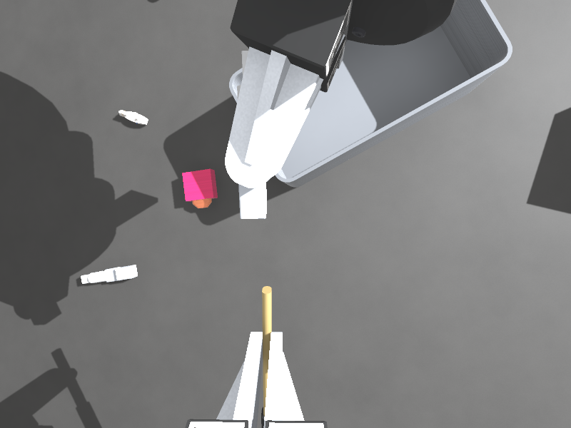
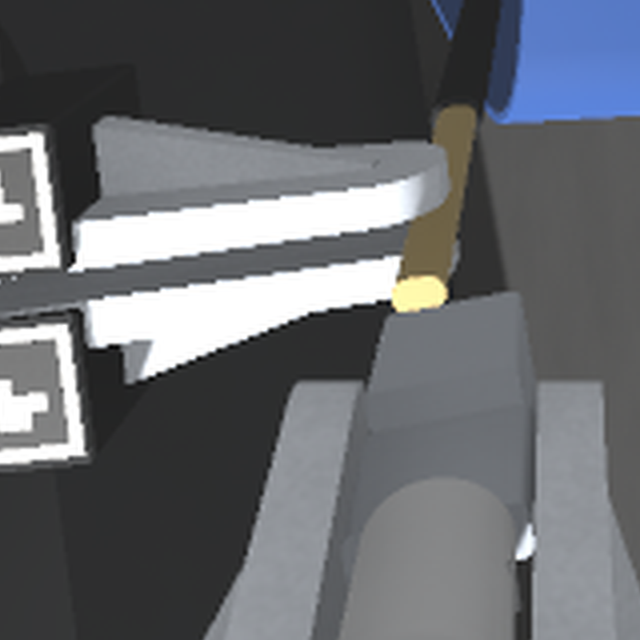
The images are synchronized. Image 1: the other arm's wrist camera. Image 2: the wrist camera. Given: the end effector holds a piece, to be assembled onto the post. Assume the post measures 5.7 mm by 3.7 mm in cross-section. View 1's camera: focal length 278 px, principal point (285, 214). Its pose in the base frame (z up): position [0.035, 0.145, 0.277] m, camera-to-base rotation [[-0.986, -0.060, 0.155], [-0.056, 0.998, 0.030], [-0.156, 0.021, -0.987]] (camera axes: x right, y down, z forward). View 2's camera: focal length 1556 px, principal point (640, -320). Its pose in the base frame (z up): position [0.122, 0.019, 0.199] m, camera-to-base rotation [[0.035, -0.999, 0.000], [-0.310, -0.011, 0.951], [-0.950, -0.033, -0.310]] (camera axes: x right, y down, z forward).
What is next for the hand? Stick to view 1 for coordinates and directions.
Roll the piece 2° clockwise, as seen from its rear end. Shift the piece 5 mm right and 7 mm closer to the camera. Then slide it straight on.
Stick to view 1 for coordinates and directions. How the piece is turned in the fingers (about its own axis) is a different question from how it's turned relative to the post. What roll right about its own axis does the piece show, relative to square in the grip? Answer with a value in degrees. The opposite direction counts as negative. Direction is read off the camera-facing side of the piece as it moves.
+11
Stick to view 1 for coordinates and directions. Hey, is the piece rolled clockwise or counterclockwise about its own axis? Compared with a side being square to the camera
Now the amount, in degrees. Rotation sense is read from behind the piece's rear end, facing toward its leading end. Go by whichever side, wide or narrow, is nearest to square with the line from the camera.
Clockwise, 5°
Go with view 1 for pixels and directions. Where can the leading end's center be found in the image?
(254, 214)
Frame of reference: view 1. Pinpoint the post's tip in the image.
(266, 289)
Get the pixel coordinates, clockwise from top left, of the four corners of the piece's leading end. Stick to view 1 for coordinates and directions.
(243, 211), (266, 210), (265, 219), (239, 219)
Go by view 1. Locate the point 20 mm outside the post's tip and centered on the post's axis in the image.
(266, 243)
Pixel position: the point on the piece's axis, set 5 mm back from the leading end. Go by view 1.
(253, 202)
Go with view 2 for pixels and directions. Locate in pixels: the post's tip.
(418, 295)
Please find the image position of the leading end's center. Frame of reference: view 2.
(461, 357)
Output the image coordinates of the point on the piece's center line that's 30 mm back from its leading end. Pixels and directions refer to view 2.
(437, 550)
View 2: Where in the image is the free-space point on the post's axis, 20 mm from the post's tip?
(399, 382)
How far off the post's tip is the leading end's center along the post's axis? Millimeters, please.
29 mm
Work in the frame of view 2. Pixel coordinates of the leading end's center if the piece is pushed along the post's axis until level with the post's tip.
(478, 234)
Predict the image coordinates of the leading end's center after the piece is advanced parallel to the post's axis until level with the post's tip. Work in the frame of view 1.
(255, 280)
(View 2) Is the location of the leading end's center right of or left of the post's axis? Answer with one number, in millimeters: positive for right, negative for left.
+5
